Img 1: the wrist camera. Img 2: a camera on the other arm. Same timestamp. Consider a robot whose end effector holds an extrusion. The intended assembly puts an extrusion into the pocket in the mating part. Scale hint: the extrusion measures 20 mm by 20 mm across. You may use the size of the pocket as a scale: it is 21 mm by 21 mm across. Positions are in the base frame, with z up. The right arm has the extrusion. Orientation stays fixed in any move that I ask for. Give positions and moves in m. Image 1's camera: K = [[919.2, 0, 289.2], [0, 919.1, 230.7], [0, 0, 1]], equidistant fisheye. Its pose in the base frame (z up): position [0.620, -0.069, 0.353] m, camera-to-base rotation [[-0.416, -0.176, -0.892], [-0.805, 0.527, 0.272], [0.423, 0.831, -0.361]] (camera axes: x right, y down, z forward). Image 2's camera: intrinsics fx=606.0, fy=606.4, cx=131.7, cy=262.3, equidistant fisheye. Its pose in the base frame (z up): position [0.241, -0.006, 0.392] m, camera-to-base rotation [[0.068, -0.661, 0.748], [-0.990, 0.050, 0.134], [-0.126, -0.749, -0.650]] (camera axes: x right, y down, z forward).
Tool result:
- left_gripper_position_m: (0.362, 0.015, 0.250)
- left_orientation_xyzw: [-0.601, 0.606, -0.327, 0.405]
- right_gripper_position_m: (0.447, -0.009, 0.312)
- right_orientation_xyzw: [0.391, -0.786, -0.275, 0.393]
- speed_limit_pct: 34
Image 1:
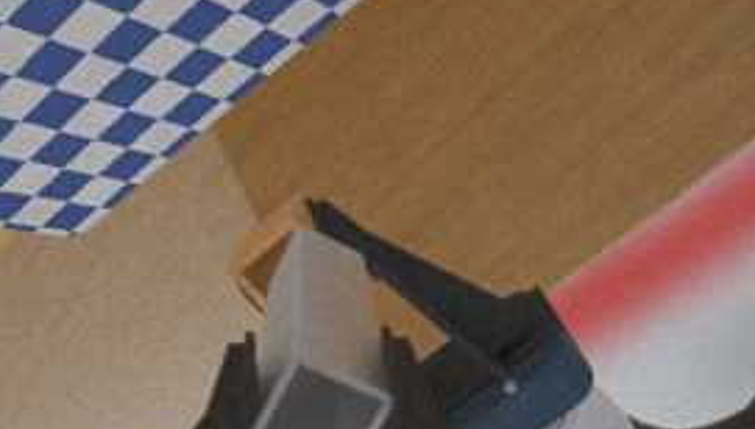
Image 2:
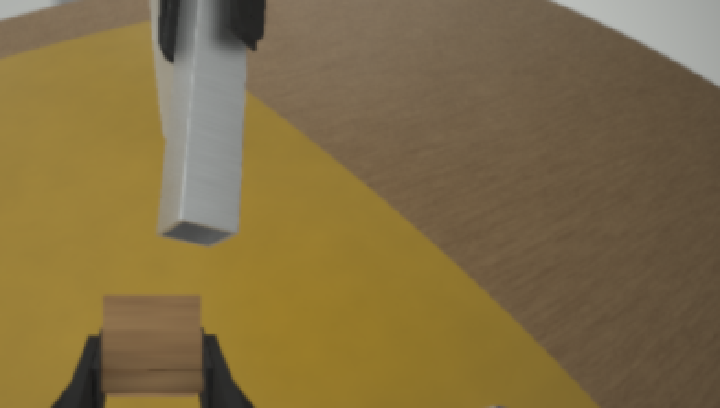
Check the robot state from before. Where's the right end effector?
(0.447, -0.009, 0.312)
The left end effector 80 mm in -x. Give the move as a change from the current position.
(-0.080, 0.000, 0.000)
